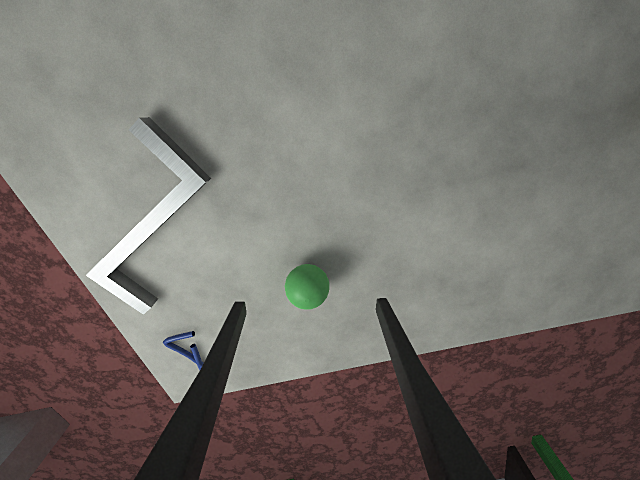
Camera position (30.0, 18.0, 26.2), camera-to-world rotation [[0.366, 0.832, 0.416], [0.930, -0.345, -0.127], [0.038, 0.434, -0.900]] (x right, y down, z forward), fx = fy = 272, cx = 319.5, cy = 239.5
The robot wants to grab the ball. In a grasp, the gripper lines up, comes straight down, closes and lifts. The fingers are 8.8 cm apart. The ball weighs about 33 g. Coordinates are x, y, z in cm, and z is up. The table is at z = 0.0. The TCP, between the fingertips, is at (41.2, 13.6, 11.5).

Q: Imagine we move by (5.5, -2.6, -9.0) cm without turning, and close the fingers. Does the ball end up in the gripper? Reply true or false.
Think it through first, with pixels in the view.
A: Open fingertips: (266, 297) and (348, 295)
Their height above the table: 2.6 cm
Way in: clear.
The fingers overlap it by 2.1 cm from their tips.
Width at the pads: 4.4 cm
Once gripped, the pads press on it about 20° from head-on.
Weight: about 33 g
Center of mass: (307, 286), 1.1 cm horizontally from the middle of where it's gripped
The pads can hold that.
Answer: true
